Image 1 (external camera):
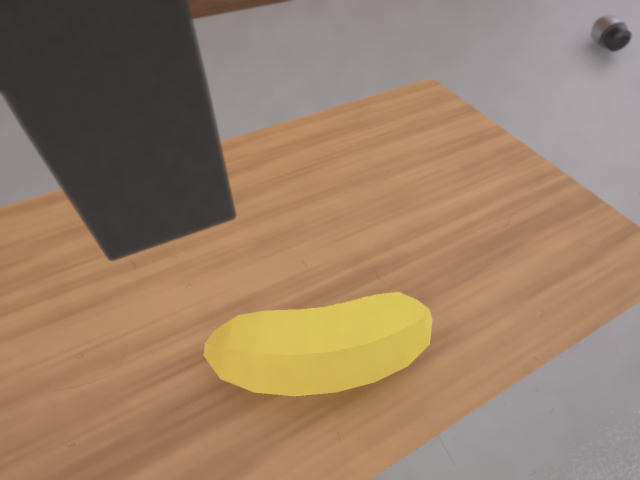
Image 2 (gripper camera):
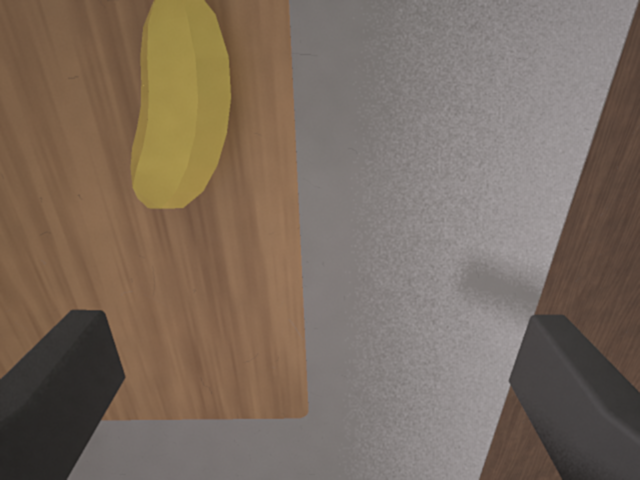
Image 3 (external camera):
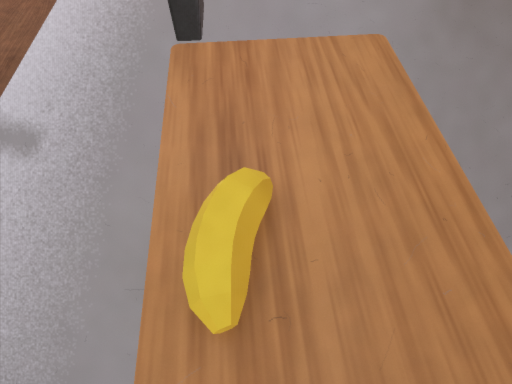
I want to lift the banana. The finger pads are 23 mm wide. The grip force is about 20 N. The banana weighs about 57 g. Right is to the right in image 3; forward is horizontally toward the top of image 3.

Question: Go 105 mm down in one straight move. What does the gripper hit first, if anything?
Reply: The banana
